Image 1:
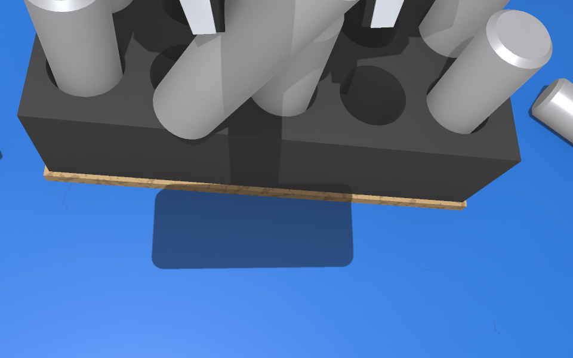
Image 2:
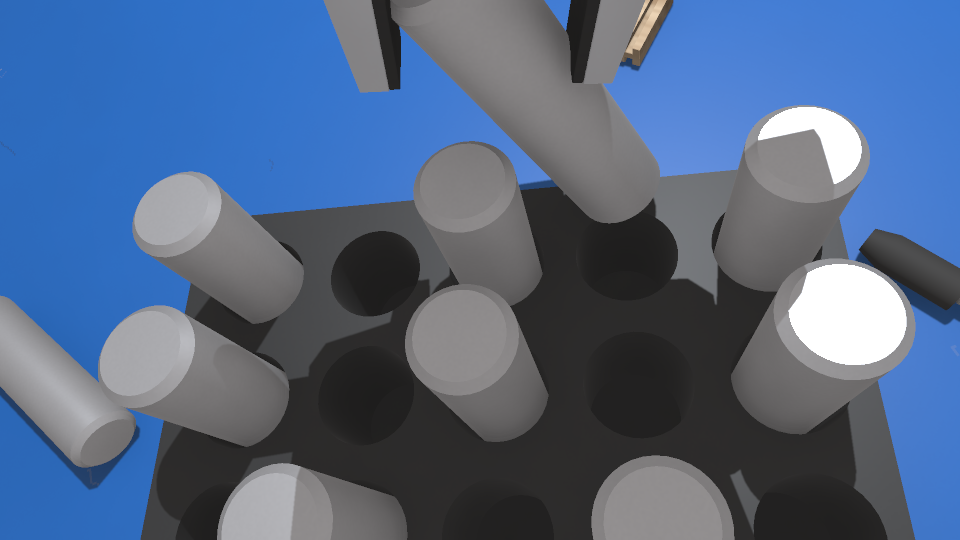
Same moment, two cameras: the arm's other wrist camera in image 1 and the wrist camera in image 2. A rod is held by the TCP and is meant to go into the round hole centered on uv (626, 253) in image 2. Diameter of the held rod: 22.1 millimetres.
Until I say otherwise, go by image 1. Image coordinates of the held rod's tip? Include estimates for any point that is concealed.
(183, 109)

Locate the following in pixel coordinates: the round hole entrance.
(187, 74)

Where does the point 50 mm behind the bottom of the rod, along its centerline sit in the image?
(259, 28)

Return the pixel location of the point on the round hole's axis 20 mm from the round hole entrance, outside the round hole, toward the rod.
(188, 39)

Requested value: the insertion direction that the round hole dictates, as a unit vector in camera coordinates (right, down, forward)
[-0.18, 0.38, 0.91]

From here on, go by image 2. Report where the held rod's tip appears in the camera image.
(620, 187)

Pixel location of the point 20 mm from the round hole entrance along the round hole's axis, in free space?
(626, 216)

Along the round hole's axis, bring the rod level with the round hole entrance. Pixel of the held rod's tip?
(620, 196)

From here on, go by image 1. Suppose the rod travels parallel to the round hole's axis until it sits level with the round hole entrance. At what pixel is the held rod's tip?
(183, 117)

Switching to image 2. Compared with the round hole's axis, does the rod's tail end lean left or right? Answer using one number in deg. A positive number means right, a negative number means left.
-22

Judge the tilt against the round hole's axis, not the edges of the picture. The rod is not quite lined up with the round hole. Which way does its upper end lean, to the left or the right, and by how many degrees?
To the left, 22°

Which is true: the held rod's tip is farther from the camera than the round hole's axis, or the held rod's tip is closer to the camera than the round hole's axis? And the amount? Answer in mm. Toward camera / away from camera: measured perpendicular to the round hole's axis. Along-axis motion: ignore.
farther, 16.6 mm

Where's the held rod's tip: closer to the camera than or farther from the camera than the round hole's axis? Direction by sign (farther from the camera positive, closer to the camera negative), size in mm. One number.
16.6
